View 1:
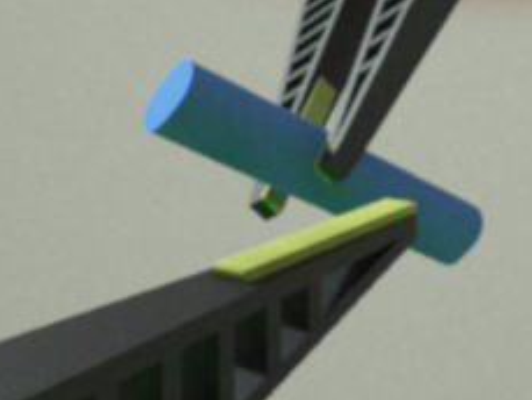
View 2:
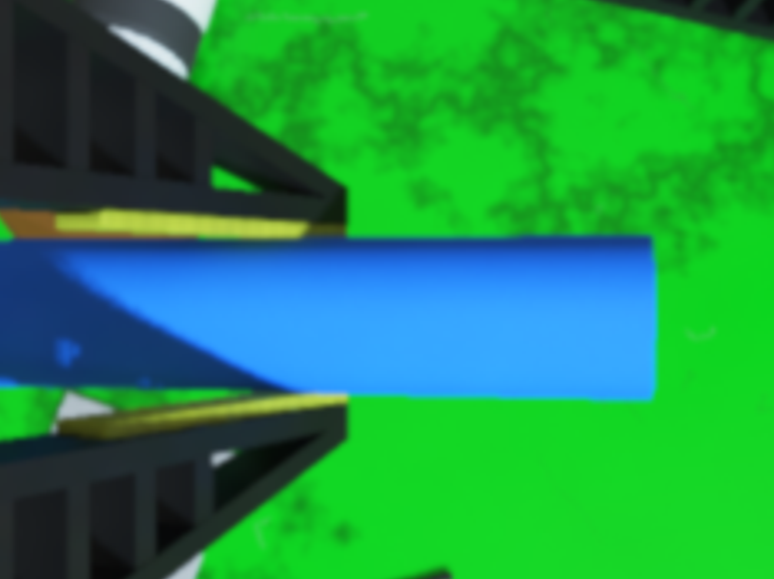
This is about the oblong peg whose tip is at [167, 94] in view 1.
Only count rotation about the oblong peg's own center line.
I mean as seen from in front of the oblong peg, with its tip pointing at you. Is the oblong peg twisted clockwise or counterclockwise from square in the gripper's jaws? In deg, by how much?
counterclockwise, 26 degrees
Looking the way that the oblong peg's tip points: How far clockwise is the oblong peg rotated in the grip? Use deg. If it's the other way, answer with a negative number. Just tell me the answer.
+26
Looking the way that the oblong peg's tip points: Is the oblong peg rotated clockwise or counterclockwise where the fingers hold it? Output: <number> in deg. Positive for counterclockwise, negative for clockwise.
-26
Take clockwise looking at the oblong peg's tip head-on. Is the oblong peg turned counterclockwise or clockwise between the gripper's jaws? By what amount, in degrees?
counterclockwise, 26 degrees
